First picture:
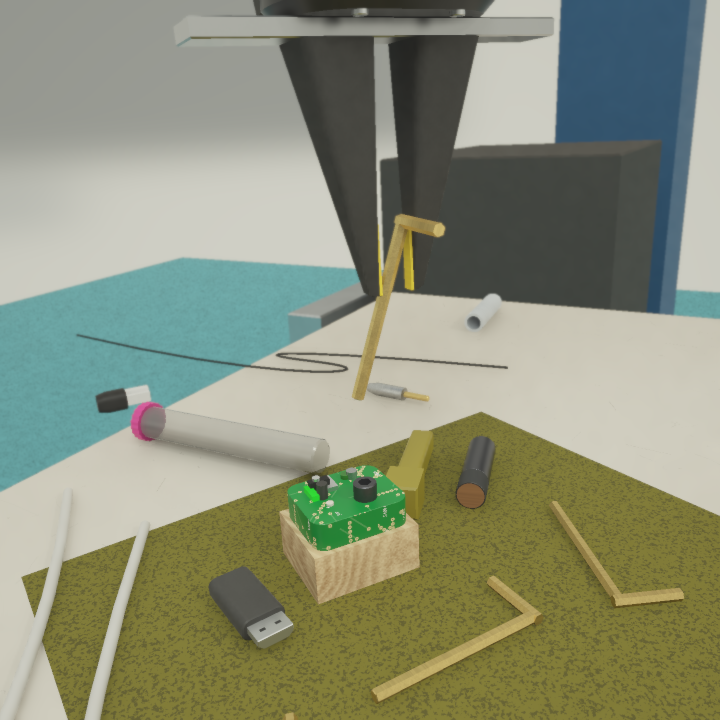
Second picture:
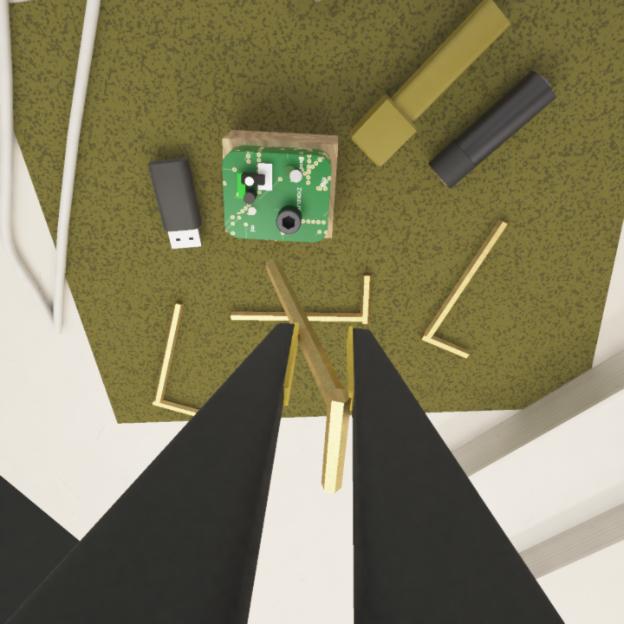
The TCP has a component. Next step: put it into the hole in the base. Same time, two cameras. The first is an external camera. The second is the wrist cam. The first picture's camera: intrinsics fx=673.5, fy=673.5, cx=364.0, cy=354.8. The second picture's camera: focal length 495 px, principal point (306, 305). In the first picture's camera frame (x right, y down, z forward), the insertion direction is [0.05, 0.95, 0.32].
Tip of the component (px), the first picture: (357, 398)
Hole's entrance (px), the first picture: (364, 481)
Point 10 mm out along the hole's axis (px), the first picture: (363, 459)
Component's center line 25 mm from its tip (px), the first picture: (373, 335)
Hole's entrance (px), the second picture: (288, 222)
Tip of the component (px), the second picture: (272, 264)
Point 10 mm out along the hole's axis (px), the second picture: (286, 231)
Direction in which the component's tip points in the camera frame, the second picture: [-0.26, -0.49, 0.83]
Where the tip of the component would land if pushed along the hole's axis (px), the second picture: (283, 226)
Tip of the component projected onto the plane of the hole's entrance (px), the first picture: (362, 484)

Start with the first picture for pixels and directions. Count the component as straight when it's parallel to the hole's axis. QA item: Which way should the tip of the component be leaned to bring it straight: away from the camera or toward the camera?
The tip should be leaned 7° away from the camera.

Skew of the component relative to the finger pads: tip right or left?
Left

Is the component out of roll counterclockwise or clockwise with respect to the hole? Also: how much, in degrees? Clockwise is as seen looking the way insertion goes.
0°

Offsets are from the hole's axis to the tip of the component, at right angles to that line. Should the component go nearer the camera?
No

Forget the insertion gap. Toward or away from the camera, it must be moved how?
Away from the camera

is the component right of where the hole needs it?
no

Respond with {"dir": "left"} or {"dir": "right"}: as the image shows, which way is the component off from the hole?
{"dir": "left"}

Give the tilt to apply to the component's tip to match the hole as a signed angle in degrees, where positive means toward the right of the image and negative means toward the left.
+17°
